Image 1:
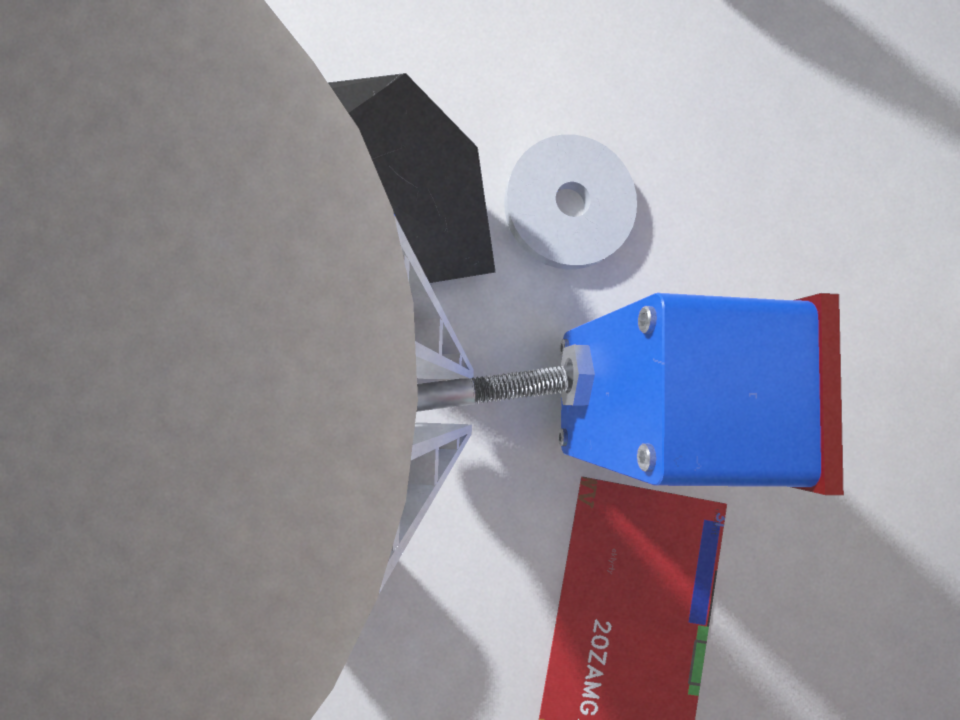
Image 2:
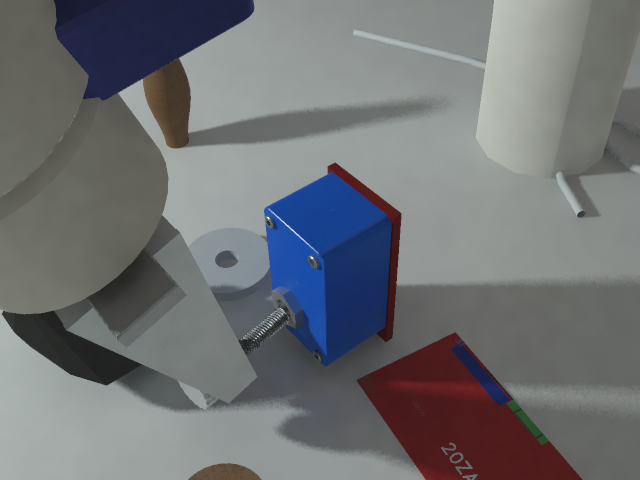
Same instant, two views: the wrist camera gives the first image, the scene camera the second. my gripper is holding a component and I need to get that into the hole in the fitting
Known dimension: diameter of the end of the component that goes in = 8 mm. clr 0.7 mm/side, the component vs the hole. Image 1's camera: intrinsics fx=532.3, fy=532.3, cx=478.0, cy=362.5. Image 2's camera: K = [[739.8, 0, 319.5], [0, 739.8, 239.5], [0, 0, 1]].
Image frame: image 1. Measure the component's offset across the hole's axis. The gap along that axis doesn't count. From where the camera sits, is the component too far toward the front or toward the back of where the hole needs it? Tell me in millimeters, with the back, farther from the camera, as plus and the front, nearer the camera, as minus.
+1.9 mm
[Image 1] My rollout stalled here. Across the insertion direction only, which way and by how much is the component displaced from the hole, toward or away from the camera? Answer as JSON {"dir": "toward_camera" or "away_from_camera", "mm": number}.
{"dir": "away_from_camera", "mm": 1.9}
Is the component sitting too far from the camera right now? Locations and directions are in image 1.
Yes
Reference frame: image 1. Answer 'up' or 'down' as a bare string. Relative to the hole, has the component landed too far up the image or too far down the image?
down
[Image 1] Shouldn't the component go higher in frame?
Yes
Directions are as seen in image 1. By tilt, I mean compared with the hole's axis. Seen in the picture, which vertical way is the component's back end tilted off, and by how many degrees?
Down, 9°
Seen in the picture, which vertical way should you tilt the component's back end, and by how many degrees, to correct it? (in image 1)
Up, 9°
